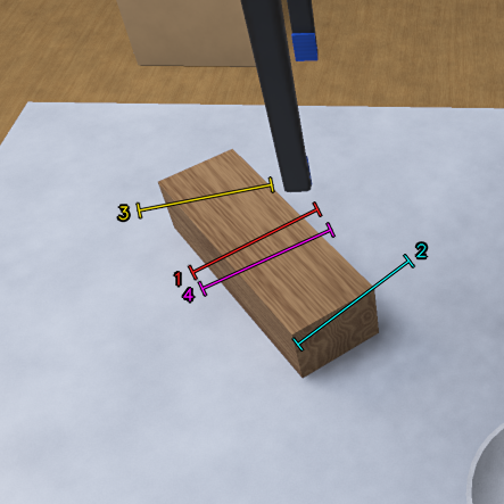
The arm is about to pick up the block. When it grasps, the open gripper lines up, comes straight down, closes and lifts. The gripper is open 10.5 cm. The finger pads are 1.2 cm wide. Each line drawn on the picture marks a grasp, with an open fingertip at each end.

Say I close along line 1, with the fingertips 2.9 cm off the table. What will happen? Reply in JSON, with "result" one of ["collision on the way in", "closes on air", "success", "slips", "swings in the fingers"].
{"result": "success"}
